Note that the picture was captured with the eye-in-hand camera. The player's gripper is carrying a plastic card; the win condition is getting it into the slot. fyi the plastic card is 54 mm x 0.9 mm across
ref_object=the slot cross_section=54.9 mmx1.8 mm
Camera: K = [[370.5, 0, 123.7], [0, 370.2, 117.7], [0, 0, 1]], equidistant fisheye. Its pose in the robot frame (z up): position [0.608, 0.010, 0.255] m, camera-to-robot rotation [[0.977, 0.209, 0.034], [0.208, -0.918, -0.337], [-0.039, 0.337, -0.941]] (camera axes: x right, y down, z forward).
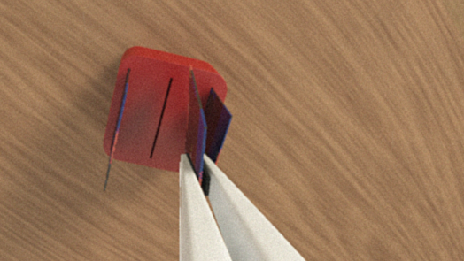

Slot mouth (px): (160, 119)
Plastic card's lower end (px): (188, 110)
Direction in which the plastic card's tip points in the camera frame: [0.11, -0.38, 0.92]
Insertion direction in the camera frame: [0.04, -0.34, 0.94]
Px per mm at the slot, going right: 1.6
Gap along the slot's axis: 1.33 cm
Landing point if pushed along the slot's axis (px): (185, 103)
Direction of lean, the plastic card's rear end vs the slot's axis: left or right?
Left
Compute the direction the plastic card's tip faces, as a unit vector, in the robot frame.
[0.06, 0.06, -1.00]
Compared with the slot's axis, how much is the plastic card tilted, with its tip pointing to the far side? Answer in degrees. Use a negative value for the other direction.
-1
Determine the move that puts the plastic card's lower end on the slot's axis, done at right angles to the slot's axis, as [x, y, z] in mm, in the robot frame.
[-12.3, -13.7, 0.0]
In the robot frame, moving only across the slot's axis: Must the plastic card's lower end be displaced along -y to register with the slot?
Yes
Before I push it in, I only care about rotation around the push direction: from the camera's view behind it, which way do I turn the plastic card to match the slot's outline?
Clockwise
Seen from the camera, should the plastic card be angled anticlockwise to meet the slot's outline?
No
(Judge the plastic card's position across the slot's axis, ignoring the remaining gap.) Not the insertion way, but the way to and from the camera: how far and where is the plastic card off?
6.1 mm too close to the camera
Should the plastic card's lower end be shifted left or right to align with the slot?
Left
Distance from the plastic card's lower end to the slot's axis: 1.84 cm
